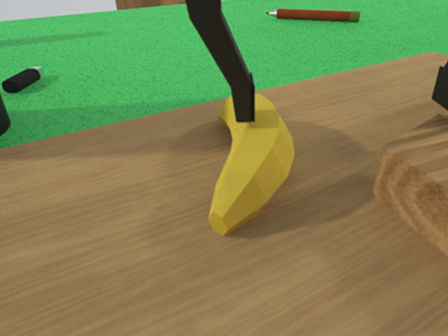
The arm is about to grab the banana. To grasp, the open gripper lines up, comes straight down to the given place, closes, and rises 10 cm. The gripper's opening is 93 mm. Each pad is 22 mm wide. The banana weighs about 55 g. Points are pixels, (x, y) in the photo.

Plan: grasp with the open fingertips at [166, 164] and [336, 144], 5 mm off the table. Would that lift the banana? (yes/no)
yes
